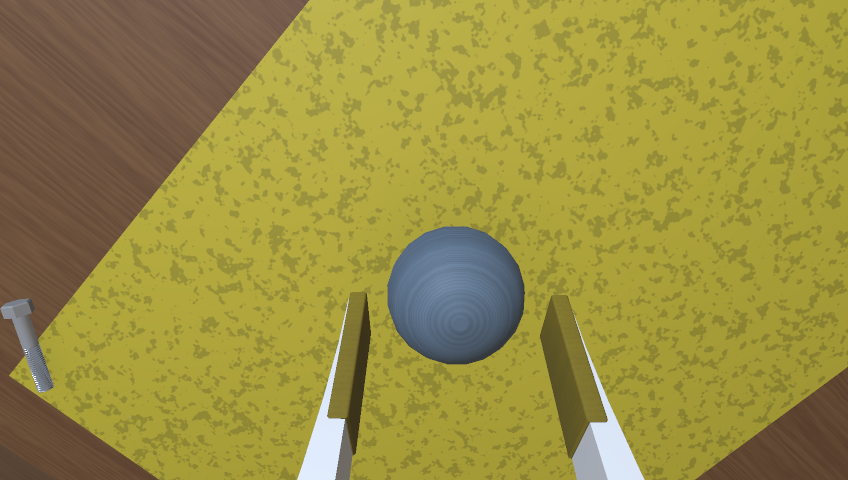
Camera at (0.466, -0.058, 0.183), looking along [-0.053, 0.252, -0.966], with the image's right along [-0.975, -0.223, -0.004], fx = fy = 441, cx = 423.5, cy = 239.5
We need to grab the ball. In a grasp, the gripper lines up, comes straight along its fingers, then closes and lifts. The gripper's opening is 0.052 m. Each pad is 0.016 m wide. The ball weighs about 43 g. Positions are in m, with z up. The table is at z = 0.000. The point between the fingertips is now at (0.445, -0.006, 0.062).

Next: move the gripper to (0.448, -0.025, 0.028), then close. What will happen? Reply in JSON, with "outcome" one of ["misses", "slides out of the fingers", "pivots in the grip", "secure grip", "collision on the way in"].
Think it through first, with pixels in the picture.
Open fingertips: (382, 223) and (527, 225)
Their height above the table: 0.028 m
Way in: clear.
The fingers overlap it by 0.028 m from their tips.
They meet a corner or a slope.
That's too steep for friction to hold.
Answer: {"outcome": "slides out of the fingers"}

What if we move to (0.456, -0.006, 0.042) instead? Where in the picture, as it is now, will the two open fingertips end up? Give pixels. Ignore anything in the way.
(342, 281) and (496, 283)

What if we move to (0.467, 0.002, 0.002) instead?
(331, 260) and (452, 262)
